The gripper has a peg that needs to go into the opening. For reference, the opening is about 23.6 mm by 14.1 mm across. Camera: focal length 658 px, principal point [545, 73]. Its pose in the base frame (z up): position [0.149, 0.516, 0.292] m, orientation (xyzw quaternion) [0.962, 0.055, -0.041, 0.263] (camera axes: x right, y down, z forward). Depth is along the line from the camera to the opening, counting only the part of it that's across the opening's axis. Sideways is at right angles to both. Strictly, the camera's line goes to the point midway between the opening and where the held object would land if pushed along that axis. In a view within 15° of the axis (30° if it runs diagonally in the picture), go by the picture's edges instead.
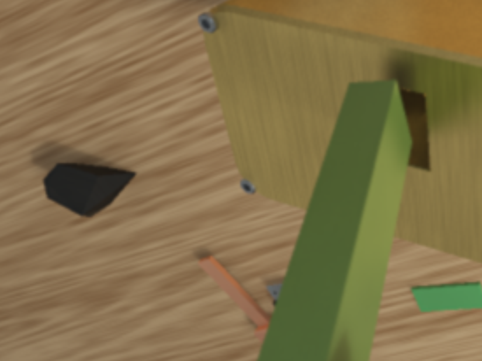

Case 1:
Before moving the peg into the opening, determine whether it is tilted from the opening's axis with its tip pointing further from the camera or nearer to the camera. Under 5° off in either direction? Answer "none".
Further
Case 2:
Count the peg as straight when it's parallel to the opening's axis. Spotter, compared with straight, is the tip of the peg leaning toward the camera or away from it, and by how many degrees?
Away from the camera, 7°
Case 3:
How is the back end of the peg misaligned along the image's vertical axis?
Tilted down
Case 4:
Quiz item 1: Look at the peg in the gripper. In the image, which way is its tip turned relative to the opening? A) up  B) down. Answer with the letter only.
A
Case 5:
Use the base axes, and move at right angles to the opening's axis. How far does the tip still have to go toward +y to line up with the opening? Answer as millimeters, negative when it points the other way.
-6.5
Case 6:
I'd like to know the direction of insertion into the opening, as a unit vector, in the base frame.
[0.23, 0.01, -0.97]
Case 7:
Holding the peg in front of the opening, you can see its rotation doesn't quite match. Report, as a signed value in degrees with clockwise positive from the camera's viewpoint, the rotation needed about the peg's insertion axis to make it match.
+4 degrees
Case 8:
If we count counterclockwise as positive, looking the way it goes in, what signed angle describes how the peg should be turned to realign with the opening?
-4°
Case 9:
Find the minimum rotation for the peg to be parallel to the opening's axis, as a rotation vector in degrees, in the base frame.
[-7, -21, -2]
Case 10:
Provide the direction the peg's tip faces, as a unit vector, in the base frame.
[-0.14, 0.14, -0.98]
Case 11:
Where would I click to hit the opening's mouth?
[402, 127]
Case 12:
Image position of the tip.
[382, 110]
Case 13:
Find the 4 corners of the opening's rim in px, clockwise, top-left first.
[374, 82], [424, 94], [429, 170], [382, 158]
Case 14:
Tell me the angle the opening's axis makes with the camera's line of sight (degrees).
46°
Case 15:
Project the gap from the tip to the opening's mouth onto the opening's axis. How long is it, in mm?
3.2 mm
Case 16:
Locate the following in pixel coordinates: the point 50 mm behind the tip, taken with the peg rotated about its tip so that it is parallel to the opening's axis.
[238, 247]
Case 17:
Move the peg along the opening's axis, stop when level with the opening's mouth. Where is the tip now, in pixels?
[389, 103]
